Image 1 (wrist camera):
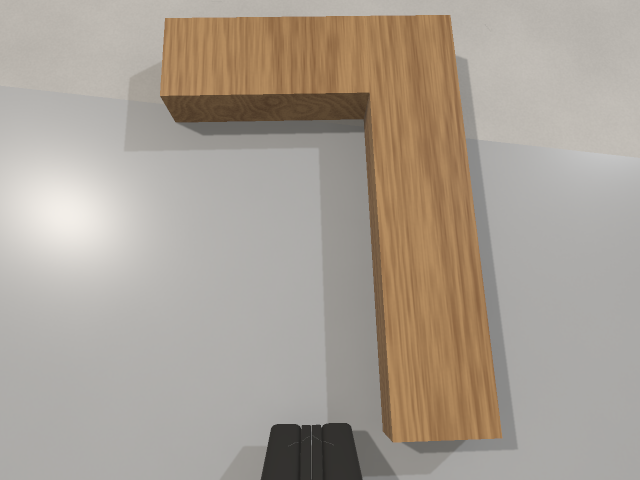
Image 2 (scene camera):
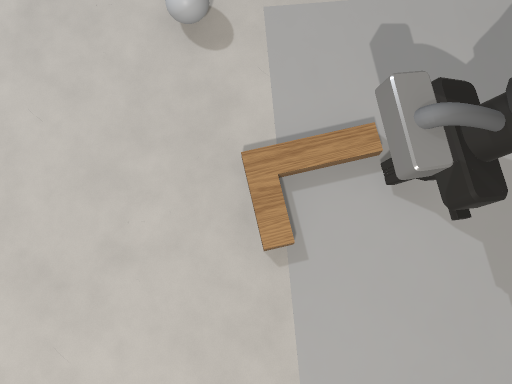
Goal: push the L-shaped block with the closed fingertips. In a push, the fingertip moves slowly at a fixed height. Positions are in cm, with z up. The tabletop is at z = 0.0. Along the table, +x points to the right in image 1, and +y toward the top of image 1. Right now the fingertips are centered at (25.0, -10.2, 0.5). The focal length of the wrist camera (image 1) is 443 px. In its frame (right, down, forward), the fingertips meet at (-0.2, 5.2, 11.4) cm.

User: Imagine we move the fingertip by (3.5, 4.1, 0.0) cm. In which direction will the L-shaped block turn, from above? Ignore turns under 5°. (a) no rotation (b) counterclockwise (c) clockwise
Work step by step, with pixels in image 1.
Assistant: The push goes from (311, 444) to (435, 286).
In image 1, it goes mostly up.
The center of mass is at (365, 161).
The push's line passes right of the center of mass.
Pushing up, right of the center of mass, turns it counterclockwise.
Answer: b
